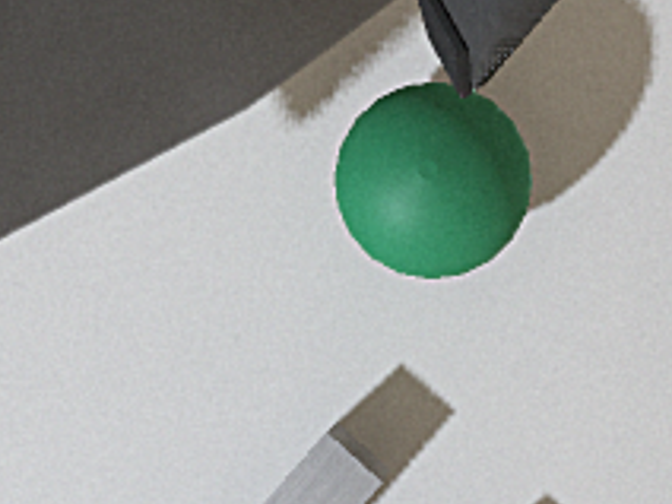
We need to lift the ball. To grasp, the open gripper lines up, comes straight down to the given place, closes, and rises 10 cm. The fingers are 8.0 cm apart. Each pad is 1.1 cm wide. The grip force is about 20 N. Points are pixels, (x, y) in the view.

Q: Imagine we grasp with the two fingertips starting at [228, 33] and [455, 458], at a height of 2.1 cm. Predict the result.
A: A finger catches its edge, and pushes it aside.
